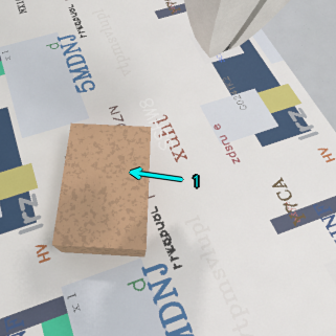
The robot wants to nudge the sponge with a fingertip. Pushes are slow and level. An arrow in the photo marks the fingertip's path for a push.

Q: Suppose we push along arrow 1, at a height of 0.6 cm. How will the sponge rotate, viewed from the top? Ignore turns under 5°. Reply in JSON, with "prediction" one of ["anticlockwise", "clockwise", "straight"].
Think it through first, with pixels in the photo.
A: The push goes from (181, 179) to (131, 172).
In the photo, it goes mostly left.
The center of mass is at (106, 188). Projected to the push's height, it's at (107, 192).
The push's line passes above the center of mass.
Pushing left, above the center of mass, turns it counterclockwise.
Answer: {"prediction": "anticlockwise"}
